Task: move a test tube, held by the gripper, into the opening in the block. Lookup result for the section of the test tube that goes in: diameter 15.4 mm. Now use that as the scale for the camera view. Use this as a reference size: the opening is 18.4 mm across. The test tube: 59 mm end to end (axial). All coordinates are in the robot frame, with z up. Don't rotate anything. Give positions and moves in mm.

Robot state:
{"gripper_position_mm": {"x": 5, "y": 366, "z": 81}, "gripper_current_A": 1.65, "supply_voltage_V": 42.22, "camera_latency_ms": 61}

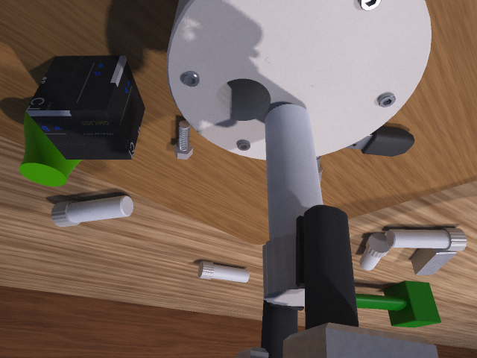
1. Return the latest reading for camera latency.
61 ms
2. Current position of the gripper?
{"x": 5, "y": 366, "z": 81}
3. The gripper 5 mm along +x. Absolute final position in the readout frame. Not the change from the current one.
{"x": 10, "y": 366, "z": 81}
